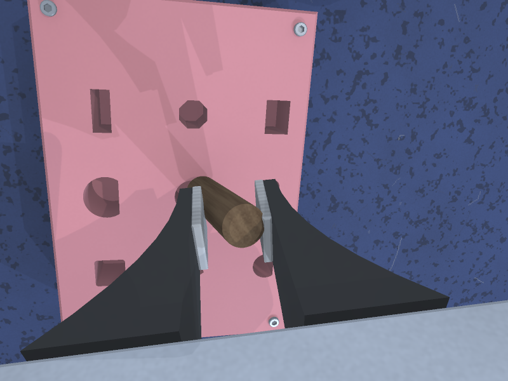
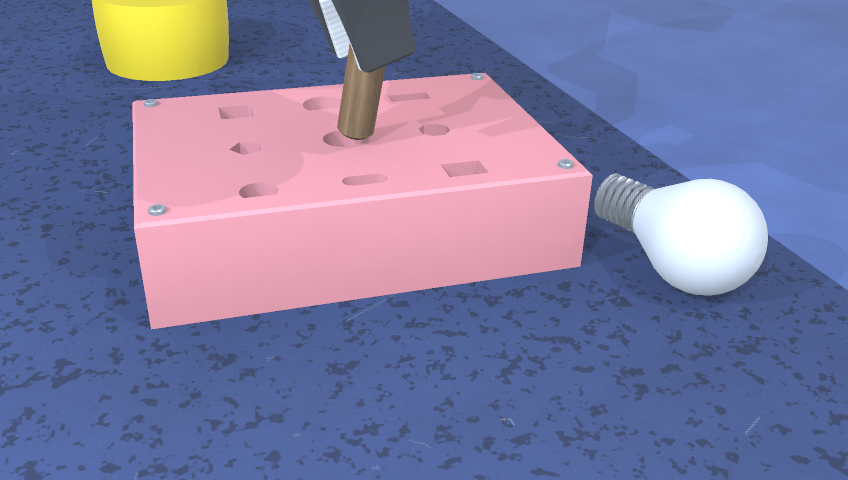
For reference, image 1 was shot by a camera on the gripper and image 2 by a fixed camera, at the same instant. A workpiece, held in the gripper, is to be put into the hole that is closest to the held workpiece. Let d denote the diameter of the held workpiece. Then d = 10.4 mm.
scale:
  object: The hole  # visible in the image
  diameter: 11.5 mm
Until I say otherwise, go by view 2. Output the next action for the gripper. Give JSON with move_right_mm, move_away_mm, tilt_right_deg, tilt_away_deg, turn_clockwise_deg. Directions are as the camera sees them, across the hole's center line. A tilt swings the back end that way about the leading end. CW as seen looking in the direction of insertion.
{"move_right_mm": -3.4, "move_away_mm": 2.2, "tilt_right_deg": -9, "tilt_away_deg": 7, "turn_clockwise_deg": 0}
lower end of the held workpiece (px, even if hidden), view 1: (201, 191)
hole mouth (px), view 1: (192, 196)
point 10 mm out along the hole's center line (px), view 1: (194, 207)
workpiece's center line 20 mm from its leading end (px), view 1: (217, 204)
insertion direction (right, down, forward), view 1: [-0.20, -0.32, 0.93]
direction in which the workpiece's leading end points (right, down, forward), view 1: [-0.35, -0.18, 0.92]
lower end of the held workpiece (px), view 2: (354, 132)
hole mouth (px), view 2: (343, 138)
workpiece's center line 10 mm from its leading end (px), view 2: (360, 101)
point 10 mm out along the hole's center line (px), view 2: (342, 105)
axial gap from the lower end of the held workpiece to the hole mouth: 0.27 cm
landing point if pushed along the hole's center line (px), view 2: (355, 141)
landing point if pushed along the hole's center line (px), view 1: (200, 188)

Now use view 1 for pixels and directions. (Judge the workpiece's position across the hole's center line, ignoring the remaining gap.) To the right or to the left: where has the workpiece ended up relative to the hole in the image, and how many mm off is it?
To the right, 3.3 mm

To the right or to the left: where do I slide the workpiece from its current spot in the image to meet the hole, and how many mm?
To the left, 3.3 mm
